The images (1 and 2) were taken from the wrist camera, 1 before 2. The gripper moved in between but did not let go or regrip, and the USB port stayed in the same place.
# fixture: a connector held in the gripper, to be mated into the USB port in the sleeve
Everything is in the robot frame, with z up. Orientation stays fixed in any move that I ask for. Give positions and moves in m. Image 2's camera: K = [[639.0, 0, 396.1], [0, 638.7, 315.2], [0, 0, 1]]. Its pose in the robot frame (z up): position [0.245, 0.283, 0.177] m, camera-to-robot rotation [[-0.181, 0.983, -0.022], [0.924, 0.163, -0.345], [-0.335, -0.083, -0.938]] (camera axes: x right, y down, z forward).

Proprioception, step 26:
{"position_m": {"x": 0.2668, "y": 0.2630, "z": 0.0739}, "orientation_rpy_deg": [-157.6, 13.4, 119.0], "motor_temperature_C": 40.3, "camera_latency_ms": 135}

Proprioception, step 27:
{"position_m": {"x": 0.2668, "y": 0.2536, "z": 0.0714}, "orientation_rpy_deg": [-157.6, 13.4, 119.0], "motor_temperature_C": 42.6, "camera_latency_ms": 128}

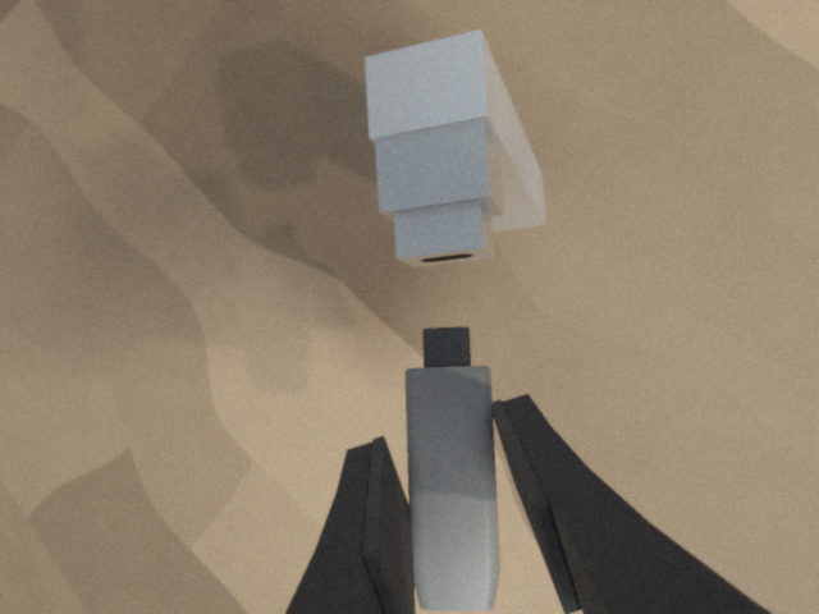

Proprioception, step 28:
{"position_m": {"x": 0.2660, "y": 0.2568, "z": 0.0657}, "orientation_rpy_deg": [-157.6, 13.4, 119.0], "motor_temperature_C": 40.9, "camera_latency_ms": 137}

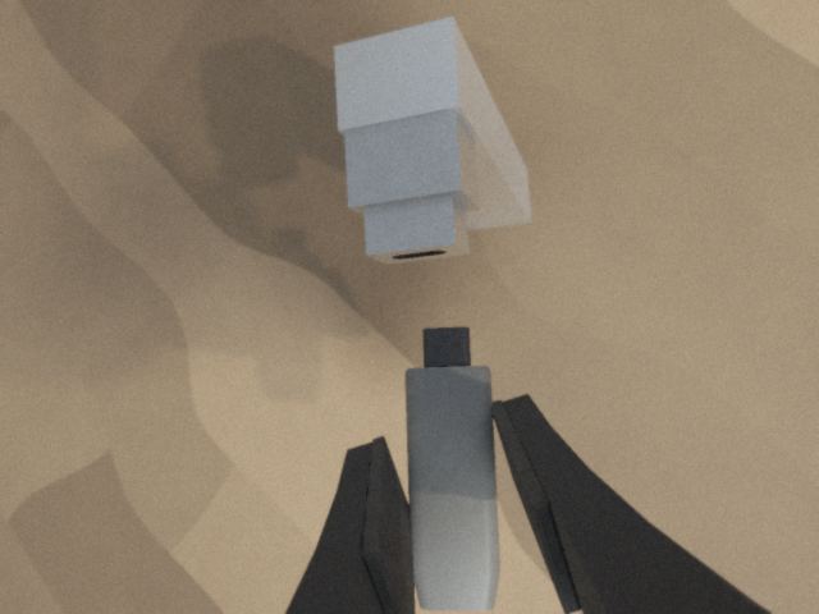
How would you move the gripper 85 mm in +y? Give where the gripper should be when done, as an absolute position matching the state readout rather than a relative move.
{"x": 0.2660, "y": 0.3418, "z": 0.0657}
